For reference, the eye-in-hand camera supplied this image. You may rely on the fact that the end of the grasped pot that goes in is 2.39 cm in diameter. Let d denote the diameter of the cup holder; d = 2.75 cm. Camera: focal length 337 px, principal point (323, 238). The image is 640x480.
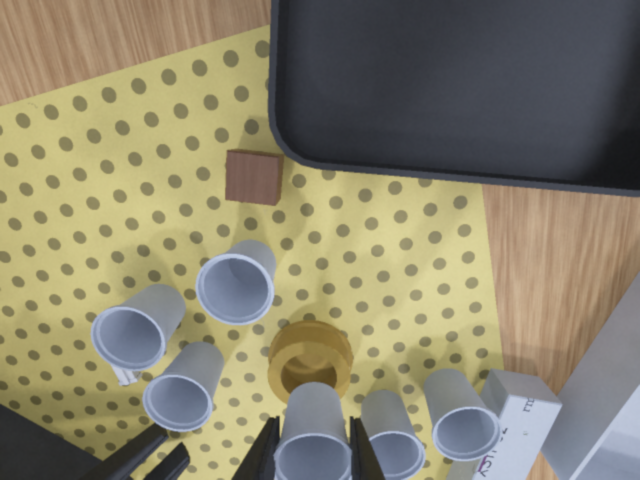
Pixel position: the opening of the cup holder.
(308, 377)
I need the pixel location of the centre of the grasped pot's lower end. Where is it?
(314, 404)
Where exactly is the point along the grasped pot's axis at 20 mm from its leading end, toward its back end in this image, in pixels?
(313, 442)
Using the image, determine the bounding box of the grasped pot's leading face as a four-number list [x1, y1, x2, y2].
[287, 382, 340, 424]
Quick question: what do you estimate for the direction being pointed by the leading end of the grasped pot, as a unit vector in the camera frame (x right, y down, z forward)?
[-0.02, -0.29, 0.96]
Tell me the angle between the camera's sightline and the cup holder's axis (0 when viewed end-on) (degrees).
40
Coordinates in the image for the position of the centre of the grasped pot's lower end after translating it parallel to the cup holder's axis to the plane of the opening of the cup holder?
(315, 385)
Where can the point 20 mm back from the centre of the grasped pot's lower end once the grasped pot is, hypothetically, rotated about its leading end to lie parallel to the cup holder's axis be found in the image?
(311, 442)
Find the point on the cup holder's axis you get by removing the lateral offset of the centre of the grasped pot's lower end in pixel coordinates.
(307, 395)
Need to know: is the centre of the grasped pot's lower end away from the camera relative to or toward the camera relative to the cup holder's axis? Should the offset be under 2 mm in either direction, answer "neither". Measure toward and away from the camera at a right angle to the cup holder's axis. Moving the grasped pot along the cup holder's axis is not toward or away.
Away
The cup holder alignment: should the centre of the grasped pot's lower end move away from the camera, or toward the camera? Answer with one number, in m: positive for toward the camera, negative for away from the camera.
0.004
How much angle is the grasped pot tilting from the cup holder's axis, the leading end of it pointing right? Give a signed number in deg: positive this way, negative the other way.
-2
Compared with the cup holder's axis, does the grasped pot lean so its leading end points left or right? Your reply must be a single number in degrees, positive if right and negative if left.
-2
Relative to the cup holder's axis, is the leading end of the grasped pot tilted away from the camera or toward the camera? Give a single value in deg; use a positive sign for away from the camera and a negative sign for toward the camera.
0
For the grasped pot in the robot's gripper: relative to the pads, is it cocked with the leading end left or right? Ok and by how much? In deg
2° left
